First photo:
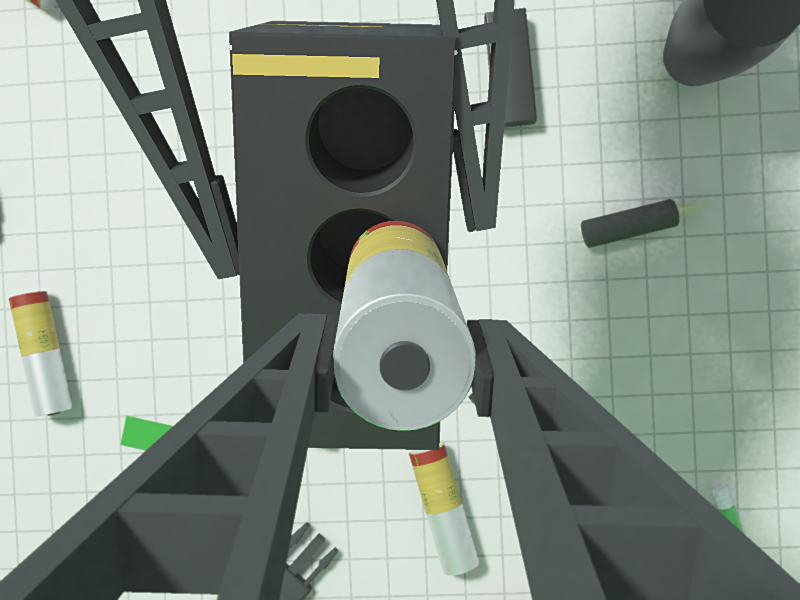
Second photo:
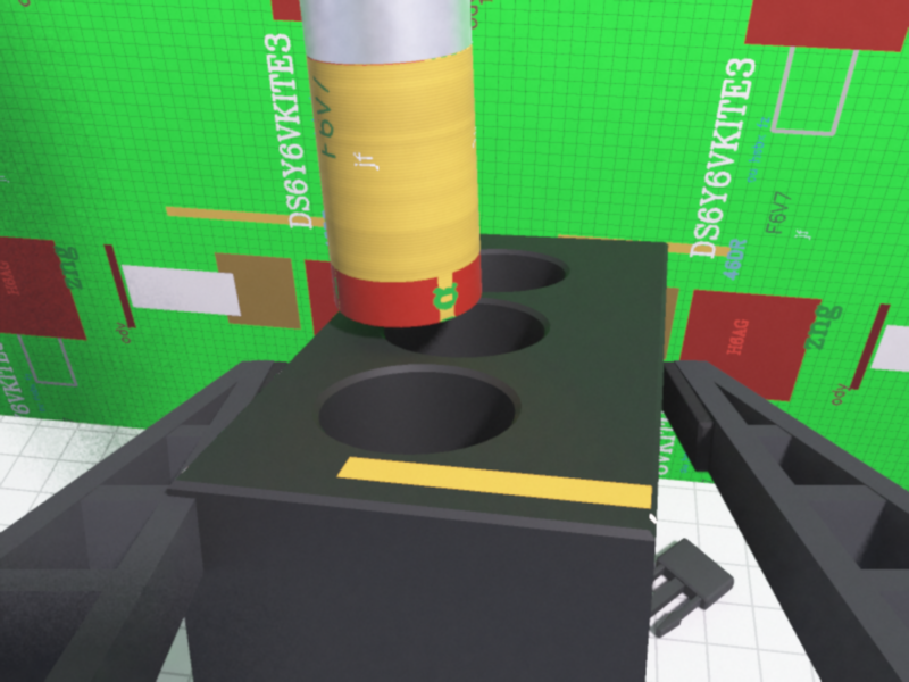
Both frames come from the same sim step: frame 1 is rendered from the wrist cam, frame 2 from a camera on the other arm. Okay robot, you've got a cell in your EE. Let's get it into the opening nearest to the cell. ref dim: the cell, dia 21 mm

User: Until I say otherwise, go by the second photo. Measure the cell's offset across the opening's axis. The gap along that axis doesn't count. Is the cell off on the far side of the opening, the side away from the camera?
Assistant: Yes
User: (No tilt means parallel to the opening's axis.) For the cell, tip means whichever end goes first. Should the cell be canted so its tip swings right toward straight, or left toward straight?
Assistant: Left
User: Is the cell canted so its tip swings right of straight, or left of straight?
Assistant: Right
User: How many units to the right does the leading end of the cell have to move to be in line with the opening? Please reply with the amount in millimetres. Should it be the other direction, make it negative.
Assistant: +7.9
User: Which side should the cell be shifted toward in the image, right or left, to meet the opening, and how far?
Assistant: Right, 7.9 mm
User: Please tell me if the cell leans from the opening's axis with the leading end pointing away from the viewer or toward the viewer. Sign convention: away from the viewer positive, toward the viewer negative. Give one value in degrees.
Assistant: +5.8
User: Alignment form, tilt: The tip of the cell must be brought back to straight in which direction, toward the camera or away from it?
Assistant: The tip must be brought back 5.8° toward the camera.
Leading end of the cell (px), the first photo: (395, 266)
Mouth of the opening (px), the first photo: (360, 260)
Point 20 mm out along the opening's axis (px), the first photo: (356, 289)
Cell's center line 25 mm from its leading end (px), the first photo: (397, 292)
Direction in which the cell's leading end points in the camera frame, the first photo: [-0.02, -0.24, 0.97]
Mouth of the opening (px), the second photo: (464, 324)
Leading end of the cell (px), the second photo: (408, 296)
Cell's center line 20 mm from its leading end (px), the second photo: (397, 160)
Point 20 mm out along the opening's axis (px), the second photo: (463, 186)
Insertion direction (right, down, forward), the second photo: [0.01, 0.93, 0.36]
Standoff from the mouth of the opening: 3.7 mm
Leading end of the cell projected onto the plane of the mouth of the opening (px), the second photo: (409, 320)
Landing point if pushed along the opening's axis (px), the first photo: (395, 261)
